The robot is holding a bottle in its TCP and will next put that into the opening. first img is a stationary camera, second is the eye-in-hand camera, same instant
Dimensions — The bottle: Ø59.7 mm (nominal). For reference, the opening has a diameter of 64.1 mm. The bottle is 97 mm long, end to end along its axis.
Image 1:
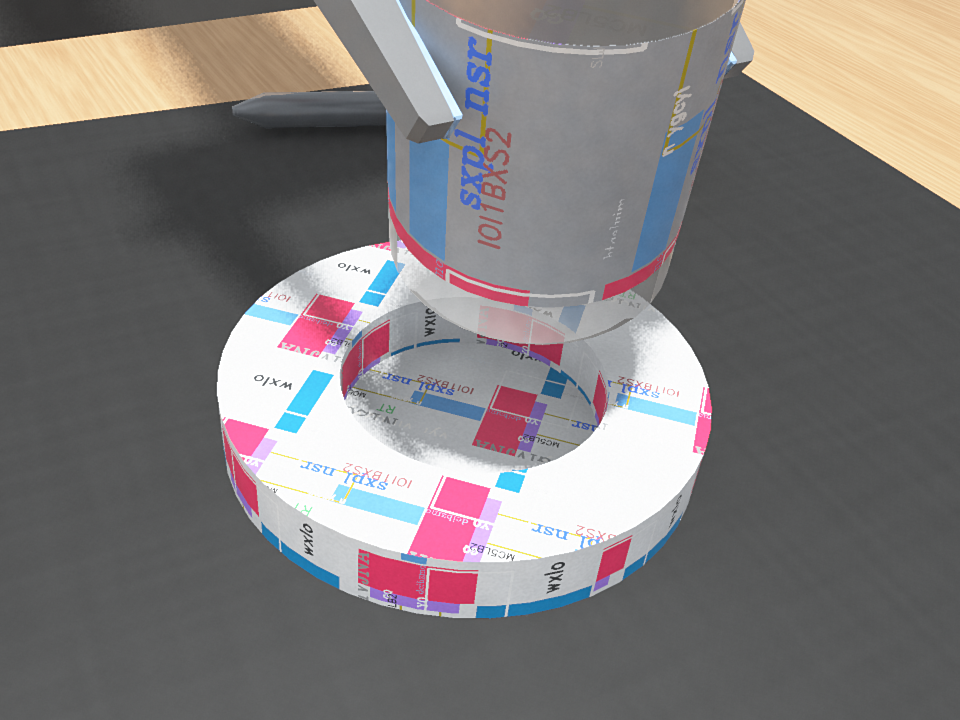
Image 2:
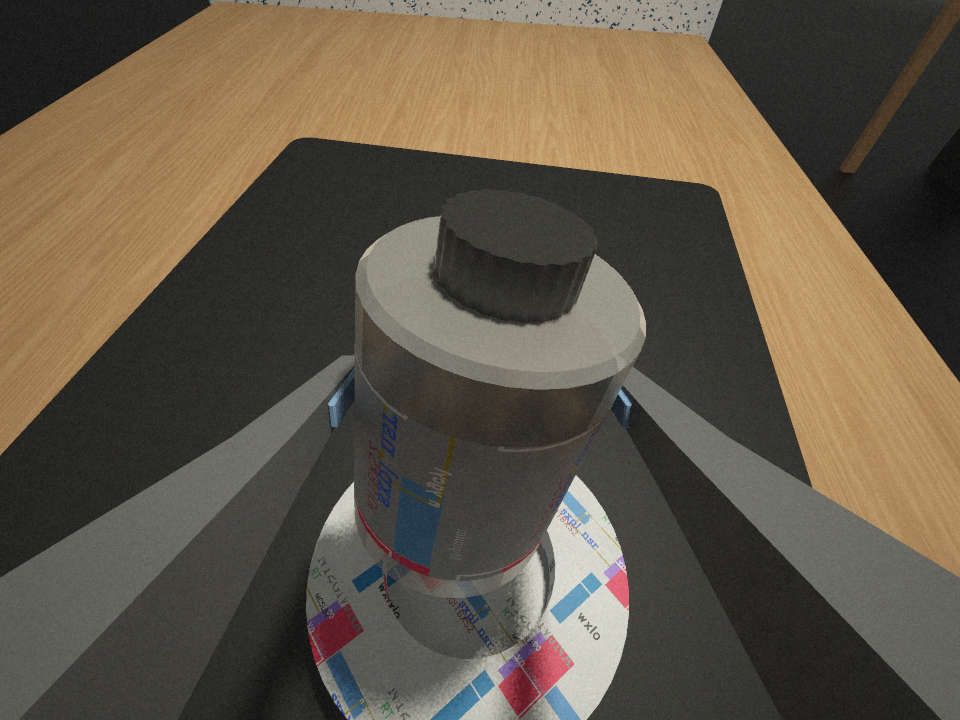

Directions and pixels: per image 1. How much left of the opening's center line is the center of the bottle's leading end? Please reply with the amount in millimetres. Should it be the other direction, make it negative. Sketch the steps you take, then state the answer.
Bottom at (528, 244), opening at (475, 375)
Gap along the axis ≈ 37.4 mm
Pushed straight in, it lands at (511, 377)
Its miss has a component of 35.8 px right
Scale that way ≈ 4.2 px/mm
Offset = 35.8 / 4.2 = 8.5 mm
Answer: -8.5
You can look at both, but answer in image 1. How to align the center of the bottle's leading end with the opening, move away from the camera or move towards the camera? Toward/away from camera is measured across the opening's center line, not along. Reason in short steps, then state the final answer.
Image 1: bottom at (528, 244), opening at (475, 375)
Image 2: bottom at (450, 503), opening at (469, 558)
Let g be the gap along the axis, d the offset away from image 1's camera, and s the offset to the right in image 1
s ≈ 8.5 mm
In image 1 it looks 29.1 mm out along the axis: 0.77 g + 0.64 d - 0.02 s = 29.1
In image 2 it looks 15.7 mm out along the axis: 0.3 g - 0.75 d + 0.58 s = 15.7
Solving: g = 37.5 mm, d = 0.6 mm
Answer: Towards
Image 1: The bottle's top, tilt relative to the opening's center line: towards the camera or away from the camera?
Towards
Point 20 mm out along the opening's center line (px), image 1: (482, 308)
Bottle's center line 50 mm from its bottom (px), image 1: (555, 38)
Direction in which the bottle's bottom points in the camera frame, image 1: [-0.06, 0.64, 0.77]
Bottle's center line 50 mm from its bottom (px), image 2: (477, 395)
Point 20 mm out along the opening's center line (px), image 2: (471, 539)
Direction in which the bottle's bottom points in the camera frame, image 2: [-0.18, 0.74, 0.65]
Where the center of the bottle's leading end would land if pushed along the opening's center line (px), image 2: (451, 544)
